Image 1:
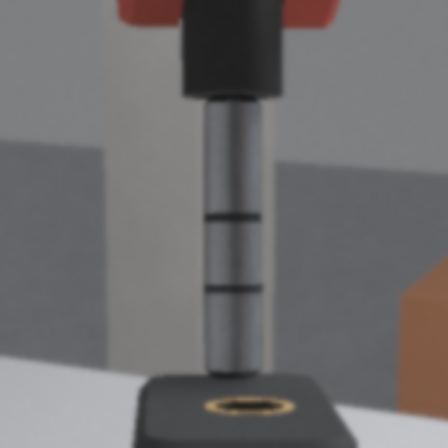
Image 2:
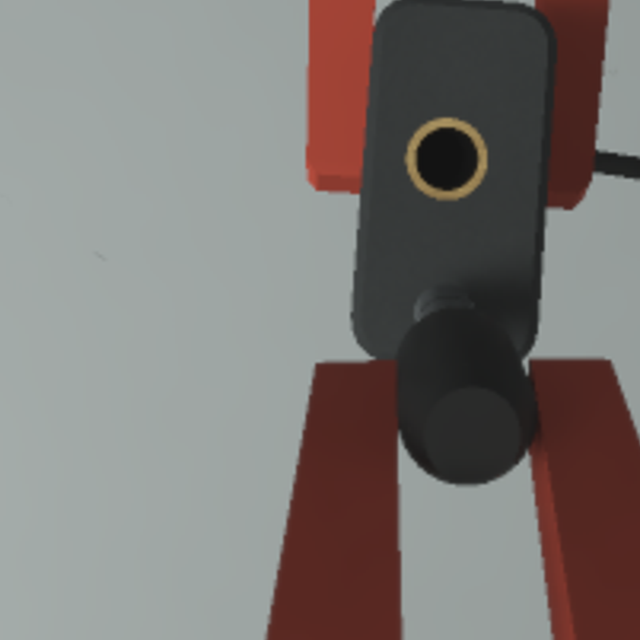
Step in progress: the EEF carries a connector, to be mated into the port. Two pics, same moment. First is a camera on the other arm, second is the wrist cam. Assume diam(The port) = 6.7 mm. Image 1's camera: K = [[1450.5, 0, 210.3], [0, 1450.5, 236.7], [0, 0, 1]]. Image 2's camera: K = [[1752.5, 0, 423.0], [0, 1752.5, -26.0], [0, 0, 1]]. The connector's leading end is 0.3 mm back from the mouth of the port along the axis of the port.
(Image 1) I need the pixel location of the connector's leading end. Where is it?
[233, 377]
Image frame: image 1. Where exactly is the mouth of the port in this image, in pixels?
[249, 406]
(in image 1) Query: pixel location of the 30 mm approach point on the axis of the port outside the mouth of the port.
[249, 91]
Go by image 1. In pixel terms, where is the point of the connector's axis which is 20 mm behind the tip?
[232, 189]
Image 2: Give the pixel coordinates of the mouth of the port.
[447, 158]
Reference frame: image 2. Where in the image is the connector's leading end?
[443, 313]
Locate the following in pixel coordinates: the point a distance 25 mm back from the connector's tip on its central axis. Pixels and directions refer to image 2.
[454, 358]
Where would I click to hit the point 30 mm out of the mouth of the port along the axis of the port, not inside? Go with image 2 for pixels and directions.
[462, 162]
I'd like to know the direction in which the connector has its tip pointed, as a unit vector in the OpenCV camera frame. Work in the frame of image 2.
[-0.03, 0.03, 1.00]
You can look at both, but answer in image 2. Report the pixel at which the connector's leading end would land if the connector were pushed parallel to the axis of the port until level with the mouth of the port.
[443, 313]
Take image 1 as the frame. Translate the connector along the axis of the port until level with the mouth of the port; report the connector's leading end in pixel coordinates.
[233, 380]
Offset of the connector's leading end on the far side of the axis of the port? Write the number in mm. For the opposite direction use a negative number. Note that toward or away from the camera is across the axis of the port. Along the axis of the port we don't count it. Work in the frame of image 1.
15.9
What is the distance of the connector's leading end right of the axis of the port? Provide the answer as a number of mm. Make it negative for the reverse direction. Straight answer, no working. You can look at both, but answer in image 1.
-1.6
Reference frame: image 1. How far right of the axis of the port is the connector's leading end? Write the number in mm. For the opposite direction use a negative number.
-1.6
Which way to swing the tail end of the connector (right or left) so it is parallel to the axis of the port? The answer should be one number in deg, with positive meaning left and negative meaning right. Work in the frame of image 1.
0
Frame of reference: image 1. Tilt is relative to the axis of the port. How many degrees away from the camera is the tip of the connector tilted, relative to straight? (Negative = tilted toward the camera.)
-4°
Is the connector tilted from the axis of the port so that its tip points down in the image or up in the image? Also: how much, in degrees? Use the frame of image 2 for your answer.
4 degrees up
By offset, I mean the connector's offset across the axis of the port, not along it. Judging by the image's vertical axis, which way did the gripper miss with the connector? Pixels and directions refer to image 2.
Down
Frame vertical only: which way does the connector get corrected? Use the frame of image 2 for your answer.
Toward the top
